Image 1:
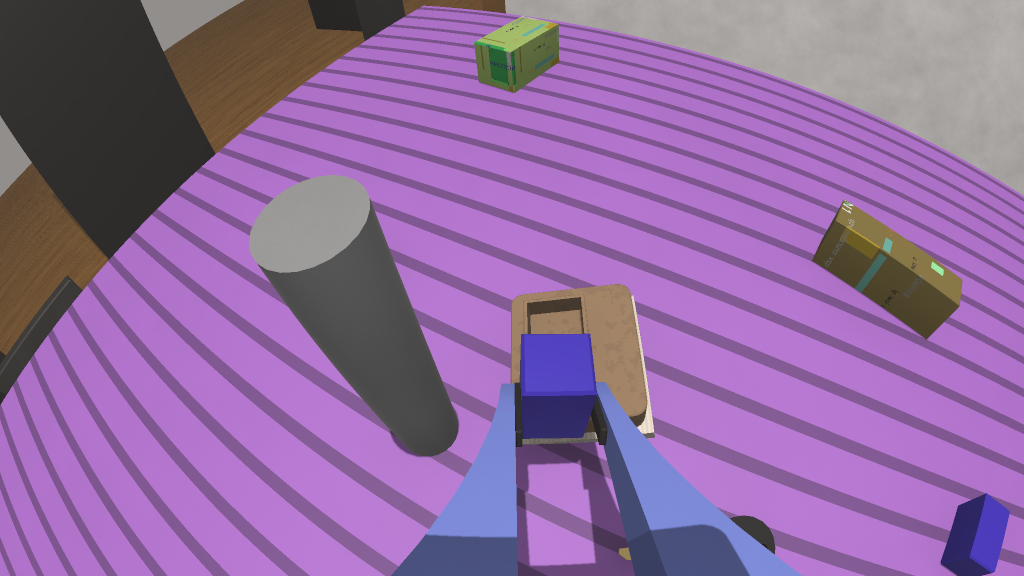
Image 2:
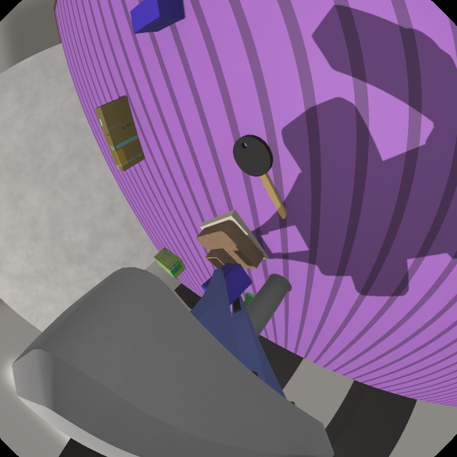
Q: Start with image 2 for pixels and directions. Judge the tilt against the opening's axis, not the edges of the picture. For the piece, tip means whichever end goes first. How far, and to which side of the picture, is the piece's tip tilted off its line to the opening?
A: 12° to the right
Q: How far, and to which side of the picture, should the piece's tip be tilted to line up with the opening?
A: 12° to the left
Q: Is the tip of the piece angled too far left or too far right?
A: Too far right
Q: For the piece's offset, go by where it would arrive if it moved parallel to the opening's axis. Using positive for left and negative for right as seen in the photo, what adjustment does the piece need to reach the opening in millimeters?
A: +19 mm
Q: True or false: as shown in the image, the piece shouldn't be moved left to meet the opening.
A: False
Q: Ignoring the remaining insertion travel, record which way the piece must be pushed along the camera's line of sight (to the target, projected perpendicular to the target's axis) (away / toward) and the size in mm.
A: Away, 31 mm
